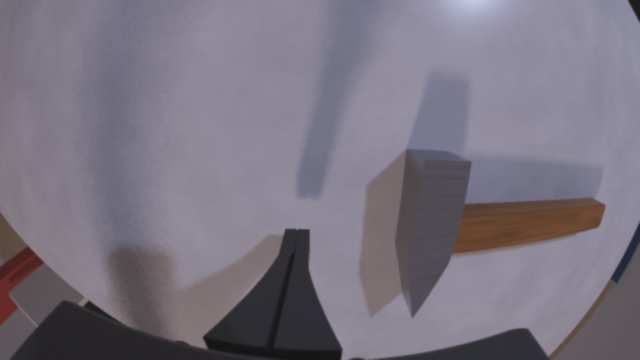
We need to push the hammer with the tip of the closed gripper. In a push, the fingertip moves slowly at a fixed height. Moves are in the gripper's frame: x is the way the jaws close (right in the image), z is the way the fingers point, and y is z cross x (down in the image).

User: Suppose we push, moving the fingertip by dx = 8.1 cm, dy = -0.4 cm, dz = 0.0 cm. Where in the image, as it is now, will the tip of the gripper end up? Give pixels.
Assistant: [457, 226]

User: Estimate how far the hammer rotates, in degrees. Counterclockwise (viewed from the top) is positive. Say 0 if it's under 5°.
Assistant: 0

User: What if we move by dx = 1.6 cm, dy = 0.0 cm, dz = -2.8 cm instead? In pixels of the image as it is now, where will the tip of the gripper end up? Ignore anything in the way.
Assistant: [335, 274]

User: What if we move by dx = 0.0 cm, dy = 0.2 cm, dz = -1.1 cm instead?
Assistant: [295, 254]

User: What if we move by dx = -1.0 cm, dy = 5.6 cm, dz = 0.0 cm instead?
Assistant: [284, 316]

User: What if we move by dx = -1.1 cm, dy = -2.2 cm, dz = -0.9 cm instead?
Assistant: [267, 200]
